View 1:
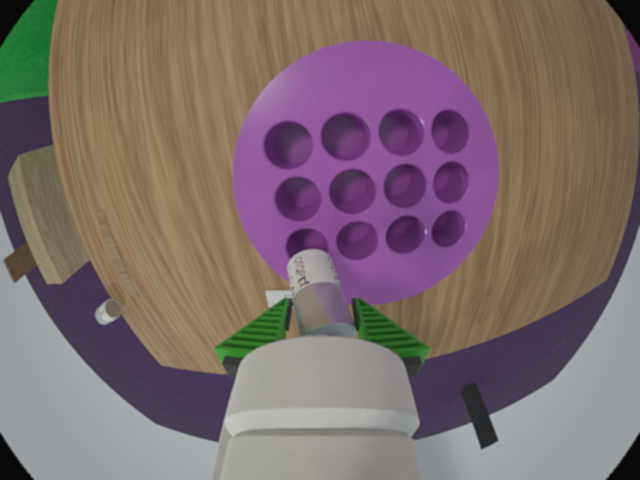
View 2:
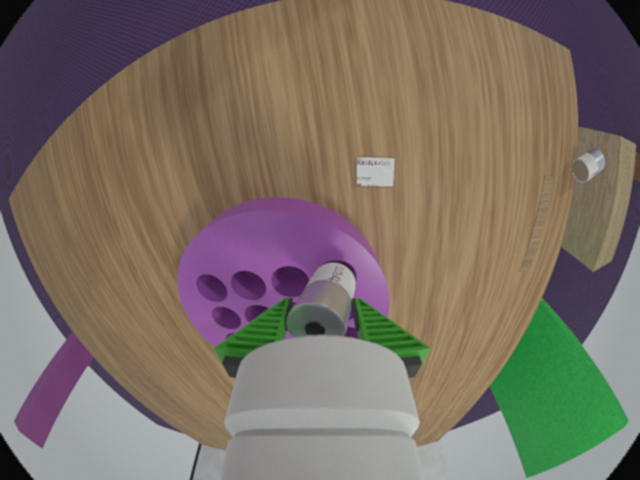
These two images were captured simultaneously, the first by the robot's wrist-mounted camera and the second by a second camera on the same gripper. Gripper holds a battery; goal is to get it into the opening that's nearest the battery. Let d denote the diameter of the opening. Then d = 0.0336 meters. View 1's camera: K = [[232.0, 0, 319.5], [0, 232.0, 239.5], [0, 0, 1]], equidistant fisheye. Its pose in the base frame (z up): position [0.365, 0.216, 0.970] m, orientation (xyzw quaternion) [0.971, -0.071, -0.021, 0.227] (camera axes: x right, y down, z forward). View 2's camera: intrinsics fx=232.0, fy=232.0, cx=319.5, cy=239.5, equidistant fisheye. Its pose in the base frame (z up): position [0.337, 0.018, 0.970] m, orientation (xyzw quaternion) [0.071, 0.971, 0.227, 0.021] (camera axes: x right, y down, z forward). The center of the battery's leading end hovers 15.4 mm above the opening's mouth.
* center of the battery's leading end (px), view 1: (309, 266)
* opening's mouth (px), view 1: (307, 248)
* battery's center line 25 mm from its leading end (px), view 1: (316, 292)
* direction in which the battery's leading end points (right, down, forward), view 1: [-0.20, -0.60, 0.77]
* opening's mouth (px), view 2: (336, 278)
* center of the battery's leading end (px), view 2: (333, 282)
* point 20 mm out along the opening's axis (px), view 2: (337, 293)
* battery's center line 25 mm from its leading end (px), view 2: (327, 298)
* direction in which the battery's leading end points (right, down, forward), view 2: [0.22, -0.25, 0.94]
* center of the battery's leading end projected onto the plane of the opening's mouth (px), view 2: (333, 271)
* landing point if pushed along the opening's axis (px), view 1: (310, 255)
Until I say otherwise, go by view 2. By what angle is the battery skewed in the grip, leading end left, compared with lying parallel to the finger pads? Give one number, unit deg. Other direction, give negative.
-12
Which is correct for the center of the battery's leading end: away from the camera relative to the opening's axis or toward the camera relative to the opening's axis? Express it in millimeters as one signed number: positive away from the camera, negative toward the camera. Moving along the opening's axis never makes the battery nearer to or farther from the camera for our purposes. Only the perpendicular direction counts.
-6.7
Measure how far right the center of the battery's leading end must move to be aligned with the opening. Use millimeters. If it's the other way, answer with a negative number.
2.0
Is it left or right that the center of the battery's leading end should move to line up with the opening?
right
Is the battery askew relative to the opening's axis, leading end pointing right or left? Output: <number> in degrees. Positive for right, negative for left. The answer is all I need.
11
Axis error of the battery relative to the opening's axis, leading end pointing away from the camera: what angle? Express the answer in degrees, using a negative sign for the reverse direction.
13
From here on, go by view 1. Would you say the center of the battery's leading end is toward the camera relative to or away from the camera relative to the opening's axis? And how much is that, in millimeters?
6.1 mm away
